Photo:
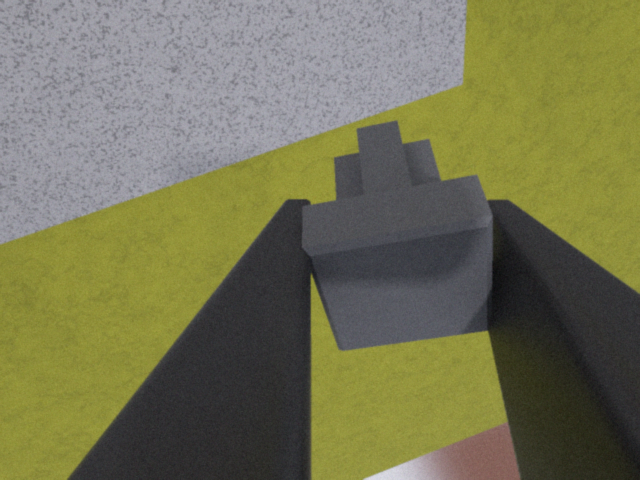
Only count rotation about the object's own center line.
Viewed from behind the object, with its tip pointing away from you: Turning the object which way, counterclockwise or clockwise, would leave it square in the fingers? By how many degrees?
Clockwise, 14 deg
